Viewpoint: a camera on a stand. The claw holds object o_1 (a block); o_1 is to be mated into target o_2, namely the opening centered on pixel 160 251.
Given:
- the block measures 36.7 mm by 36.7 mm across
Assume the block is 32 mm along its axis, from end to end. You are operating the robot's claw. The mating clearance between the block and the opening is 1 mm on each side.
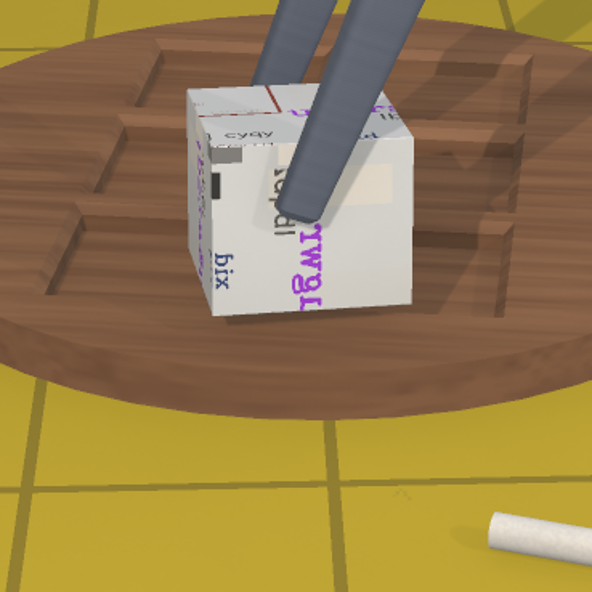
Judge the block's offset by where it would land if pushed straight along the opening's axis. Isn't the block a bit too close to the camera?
Yes
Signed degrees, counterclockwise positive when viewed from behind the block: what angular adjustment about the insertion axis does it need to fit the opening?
-16
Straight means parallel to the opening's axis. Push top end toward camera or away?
toward
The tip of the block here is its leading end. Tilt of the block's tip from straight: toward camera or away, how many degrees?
Toward, 5°
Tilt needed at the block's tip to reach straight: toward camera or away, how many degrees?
Away, 5°
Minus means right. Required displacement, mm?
26.2 mm
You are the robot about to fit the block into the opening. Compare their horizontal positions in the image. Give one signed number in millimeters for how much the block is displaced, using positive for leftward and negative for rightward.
-26.2 mm
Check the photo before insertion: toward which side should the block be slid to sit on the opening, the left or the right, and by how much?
The left, 26.2 mm
